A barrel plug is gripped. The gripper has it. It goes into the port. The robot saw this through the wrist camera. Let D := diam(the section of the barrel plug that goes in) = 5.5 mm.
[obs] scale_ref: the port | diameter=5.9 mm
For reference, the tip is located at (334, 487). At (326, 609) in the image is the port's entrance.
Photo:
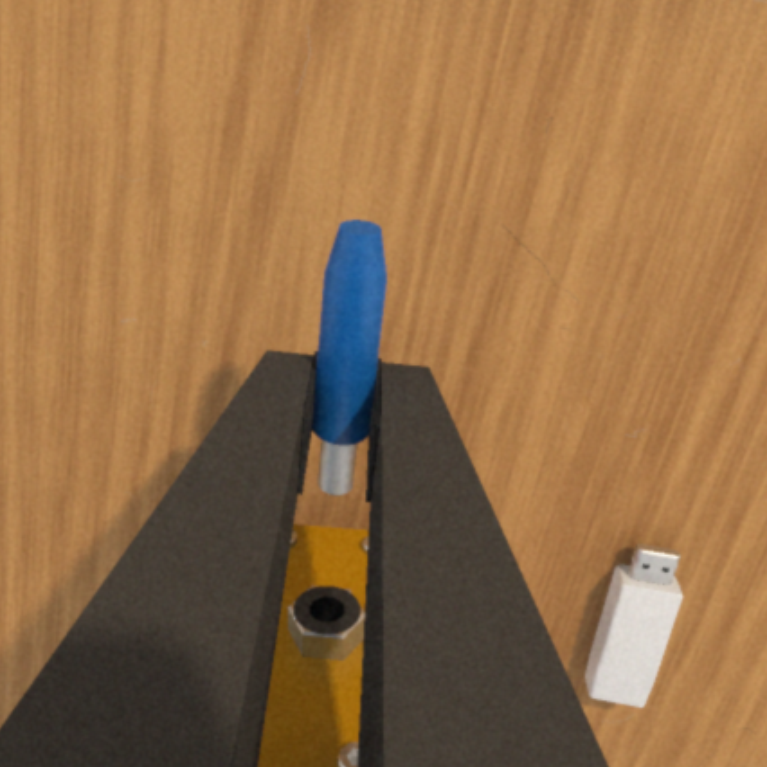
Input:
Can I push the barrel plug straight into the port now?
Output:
No. Tilt the barrel plug's tail end 5° to the left and 4° further from the camera, pivoting on its tip. Move the barrel plug 1.3 mm to the left and 1.3 mm nearer to the camera. Then slide it straight in.
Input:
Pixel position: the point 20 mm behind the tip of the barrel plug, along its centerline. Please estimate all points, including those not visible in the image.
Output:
(345, 376)
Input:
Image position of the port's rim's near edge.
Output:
(326, 622)
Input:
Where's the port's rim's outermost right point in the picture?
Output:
(345, 609)
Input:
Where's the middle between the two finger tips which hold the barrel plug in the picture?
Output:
(344, 389)
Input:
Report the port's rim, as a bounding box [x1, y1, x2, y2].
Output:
[308, 596, 345, 622]
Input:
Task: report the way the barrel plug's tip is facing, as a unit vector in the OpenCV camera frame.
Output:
[-0.06, 0.91, 0.41]
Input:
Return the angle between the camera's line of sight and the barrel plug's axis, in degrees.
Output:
52
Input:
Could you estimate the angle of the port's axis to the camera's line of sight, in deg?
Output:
48
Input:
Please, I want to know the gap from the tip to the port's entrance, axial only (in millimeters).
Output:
22.4
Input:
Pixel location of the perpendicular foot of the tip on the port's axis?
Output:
(326, 492)
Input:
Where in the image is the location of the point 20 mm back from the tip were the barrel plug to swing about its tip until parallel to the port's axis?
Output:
(334, 371)
